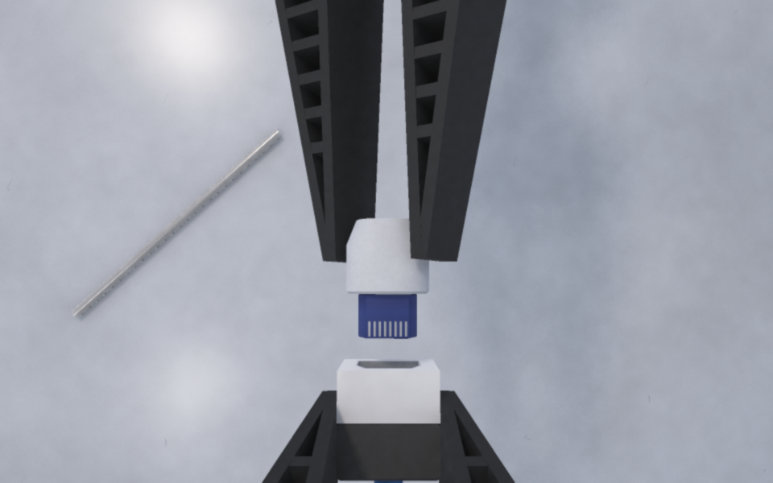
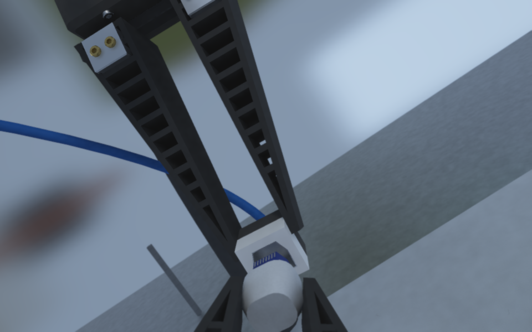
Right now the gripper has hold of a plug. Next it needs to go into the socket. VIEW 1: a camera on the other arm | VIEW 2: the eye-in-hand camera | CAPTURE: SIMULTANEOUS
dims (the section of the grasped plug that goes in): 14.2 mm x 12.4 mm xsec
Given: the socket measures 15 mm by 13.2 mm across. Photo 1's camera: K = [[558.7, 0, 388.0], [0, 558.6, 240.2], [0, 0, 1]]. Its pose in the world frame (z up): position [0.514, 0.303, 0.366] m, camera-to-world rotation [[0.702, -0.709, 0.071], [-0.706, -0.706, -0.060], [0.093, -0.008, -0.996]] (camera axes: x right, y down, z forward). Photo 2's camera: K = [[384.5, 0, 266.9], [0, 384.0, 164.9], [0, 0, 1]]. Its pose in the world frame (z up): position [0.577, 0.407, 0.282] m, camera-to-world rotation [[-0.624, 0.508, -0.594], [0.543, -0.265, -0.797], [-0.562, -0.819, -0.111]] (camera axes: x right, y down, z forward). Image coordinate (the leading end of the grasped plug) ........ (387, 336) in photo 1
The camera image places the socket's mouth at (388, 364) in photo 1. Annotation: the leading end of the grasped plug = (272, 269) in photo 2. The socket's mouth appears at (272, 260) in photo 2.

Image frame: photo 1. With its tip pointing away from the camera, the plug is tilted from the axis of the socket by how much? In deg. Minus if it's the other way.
0

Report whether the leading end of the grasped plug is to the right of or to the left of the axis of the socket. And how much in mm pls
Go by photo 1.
left, 0.2 mm

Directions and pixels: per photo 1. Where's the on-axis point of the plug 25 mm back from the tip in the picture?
(387, 234)

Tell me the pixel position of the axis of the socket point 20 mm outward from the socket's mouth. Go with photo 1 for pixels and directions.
(388, 281)

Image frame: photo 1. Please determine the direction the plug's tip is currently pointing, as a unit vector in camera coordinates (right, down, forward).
[0.00, 1.00, -0.09]

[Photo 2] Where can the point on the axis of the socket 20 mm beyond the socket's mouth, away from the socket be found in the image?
(271, 288)

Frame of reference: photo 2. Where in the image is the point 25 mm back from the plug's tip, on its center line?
(272, 308)

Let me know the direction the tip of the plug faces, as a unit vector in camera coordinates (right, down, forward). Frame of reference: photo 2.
[0.02, -0.24, 0.97]

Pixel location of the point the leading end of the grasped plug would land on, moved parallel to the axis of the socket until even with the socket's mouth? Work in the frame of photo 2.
(272, 261)

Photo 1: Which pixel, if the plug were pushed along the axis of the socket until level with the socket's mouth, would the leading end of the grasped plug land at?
(387, 364)
